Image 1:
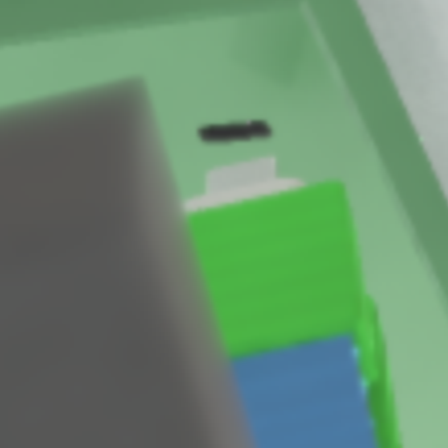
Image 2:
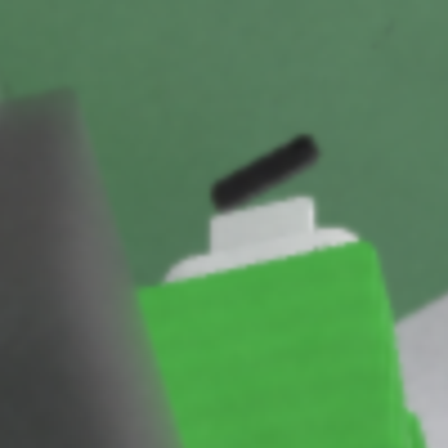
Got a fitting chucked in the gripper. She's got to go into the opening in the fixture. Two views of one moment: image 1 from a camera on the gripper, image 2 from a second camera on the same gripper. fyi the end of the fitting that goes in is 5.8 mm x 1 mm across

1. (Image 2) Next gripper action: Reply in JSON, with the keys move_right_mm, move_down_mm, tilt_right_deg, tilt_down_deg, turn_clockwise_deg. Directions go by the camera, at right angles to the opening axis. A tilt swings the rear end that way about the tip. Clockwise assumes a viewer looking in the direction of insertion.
{"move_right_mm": 1.8, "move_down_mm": -0.7, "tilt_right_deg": 16, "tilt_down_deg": -14, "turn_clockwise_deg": -7}
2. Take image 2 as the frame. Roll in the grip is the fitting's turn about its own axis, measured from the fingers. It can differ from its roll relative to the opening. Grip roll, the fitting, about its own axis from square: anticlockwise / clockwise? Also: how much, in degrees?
0°
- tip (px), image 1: [242, 167]
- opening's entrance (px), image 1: [234, 132]
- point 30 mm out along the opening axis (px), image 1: [127, 425]
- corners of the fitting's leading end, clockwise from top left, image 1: [206, 170], [274, 154], [277, 165], [209, 180]
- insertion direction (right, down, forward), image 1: [0.25, -0.60, 0.76]
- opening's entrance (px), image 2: [264, 173]
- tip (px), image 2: [260, 213]
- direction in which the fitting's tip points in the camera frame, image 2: [-0.04, -0.41, 0.91]
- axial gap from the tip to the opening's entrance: 4.3 mm
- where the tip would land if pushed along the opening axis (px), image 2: [235, 189]
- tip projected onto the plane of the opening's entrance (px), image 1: [255, 130]
